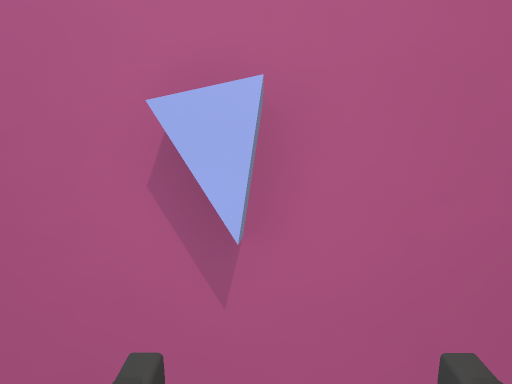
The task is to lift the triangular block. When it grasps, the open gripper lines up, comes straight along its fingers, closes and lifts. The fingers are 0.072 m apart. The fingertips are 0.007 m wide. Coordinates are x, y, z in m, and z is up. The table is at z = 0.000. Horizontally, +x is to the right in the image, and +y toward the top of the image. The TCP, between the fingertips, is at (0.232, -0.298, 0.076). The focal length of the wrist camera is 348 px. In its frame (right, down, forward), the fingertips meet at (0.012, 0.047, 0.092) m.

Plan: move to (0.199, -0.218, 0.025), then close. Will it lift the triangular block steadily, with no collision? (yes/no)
yes

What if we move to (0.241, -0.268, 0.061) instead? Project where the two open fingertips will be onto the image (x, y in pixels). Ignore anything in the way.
(207, 246) and (440, 245)
